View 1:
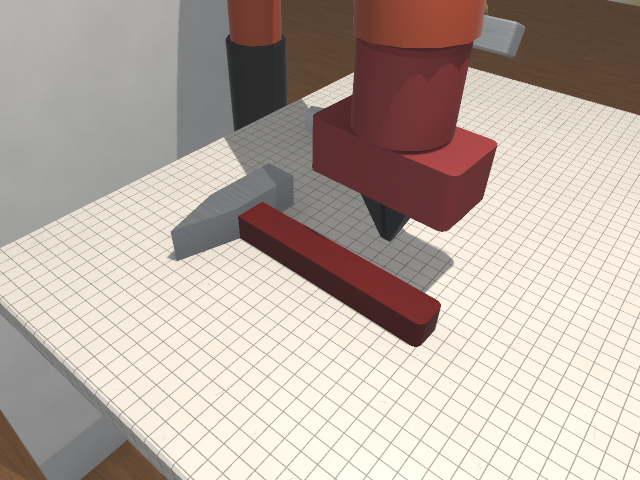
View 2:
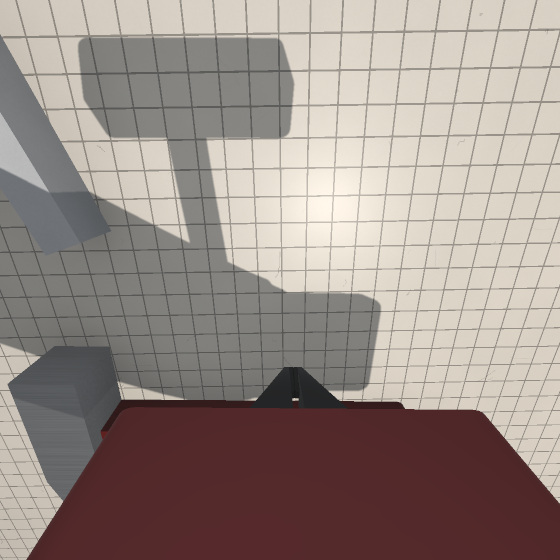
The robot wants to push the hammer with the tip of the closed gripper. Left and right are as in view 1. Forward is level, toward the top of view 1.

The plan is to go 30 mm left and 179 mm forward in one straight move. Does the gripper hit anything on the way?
Yes
